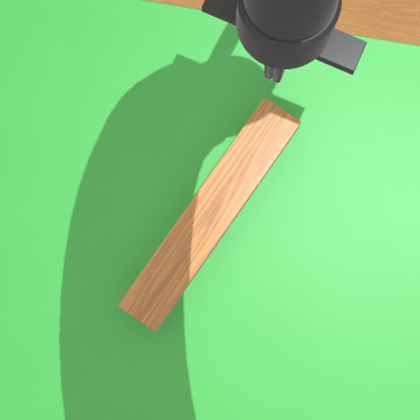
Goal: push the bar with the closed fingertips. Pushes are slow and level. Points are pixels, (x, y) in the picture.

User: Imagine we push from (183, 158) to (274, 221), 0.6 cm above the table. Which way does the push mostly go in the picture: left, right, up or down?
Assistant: right

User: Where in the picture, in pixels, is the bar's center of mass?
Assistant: (210, 213)

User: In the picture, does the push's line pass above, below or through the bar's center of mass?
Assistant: Above it

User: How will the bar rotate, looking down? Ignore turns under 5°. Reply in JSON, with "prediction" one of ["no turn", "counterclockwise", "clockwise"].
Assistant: {"prediction": "clockwise"}
